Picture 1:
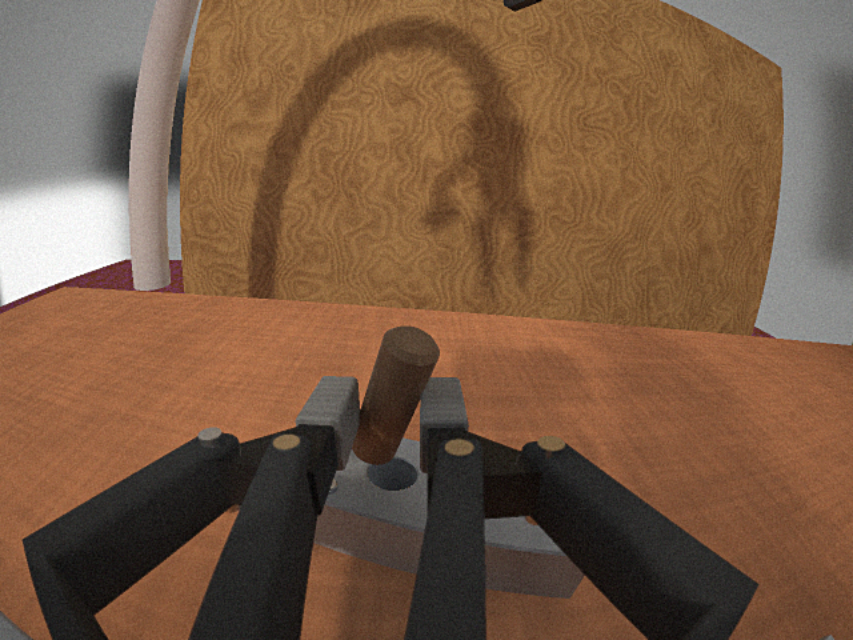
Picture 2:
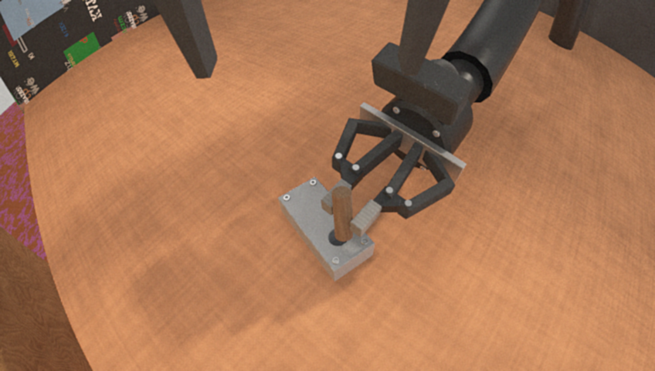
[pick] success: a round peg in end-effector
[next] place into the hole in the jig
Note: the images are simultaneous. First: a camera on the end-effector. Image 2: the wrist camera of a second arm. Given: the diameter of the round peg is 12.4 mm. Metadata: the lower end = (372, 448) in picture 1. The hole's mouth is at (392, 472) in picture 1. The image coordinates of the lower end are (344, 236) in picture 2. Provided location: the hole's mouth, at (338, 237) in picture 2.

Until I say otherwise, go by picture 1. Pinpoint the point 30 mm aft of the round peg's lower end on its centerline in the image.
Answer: (402, 369)
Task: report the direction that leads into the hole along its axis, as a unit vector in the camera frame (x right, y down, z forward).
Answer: [-0.08, 0.94, 0.32]
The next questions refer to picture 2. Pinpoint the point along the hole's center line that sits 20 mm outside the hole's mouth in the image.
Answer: (337, 222)
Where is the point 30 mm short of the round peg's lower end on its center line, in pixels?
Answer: (342, 201)
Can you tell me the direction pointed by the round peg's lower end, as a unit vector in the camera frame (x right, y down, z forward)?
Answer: [0.07, 0.83, 0.55]
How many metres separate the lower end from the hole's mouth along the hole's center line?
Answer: 0.0079 m
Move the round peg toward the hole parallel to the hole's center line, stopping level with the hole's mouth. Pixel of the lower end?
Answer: (344, 241)
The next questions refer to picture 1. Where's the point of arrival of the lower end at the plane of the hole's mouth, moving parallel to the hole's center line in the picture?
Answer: (372, 470)
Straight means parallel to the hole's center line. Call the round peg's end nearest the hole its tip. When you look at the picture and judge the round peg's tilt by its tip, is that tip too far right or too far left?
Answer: The tip is too far left.
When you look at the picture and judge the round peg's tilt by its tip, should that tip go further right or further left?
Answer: The tip should go further right.
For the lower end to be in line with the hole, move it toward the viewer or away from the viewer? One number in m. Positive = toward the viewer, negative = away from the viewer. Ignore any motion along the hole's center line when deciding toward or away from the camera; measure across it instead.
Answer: 0.0007
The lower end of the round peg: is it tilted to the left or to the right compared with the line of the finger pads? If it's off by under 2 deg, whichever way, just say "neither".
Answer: Left
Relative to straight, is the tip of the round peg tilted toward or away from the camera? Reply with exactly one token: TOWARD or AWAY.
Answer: AWAY
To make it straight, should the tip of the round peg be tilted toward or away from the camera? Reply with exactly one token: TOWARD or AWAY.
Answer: TOWARD
